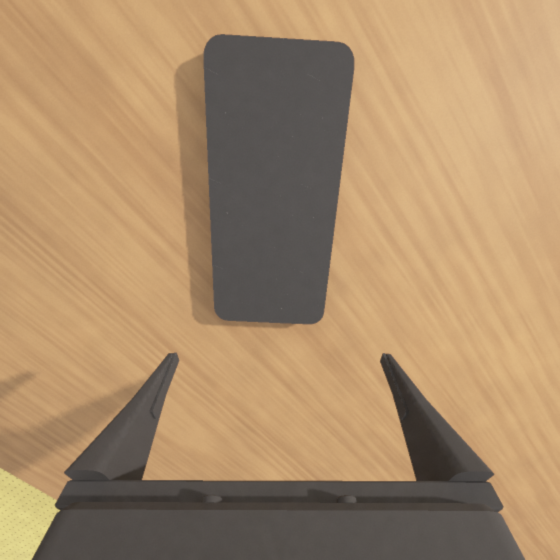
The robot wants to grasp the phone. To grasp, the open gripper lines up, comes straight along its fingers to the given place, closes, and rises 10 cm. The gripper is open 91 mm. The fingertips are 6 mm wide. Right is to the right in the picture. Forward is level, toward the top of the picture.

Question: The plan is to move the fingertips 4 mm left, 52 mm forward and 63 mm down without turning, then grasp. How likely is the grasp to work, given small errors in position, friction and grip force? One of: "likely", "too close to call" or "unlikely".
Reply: likely
